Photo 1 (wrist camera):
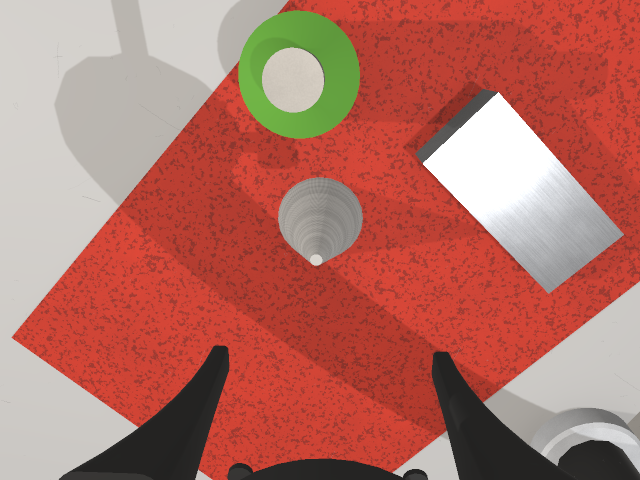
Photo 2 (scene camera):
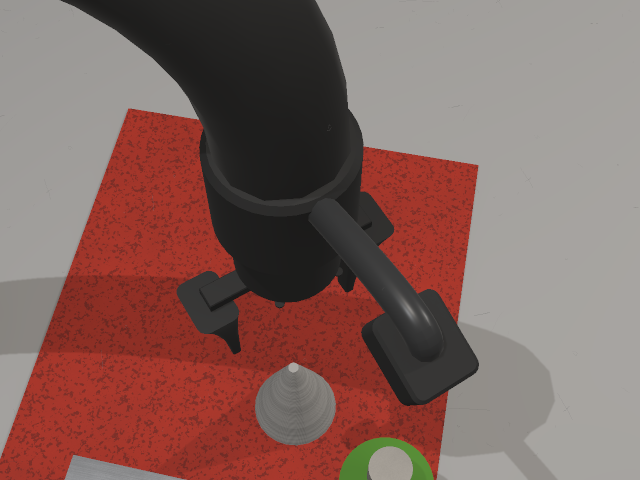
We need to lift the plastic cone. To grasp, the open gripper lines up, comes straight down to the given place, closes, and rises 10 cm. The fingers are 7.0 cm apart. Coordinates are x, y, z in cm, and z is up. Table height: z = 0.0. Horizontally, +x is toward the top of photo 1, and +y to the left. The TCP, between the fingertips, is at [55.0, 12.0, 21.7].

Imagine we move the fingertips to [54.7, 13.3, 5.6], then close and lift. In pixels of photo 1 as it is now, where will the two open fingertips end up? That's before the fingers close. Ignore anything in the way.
[258, 221] and [367, 224]

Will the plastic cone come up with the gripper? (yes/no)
no

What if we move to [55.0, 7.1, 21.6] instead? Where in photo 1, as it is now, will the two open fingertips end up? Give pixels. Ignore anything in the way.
[371, 359] and [576, 364]

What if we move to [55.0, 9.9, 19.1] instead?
[294, 322] and [474, 326]

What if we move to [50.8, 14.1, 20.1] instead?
[193, 424] and [366, 429]

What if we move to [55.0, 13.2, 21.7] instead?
[194, 357] and [396, 363]

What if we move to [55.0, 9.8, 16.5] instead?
[301, 292] and [461, 296]

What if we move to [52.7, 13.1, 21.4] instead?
[205, 405] and [396, 411]

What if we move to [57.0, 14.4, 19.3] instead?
[176, 276] and [361, 280]

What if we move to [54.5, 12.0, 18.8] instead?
[244, 326] and [418, 331]
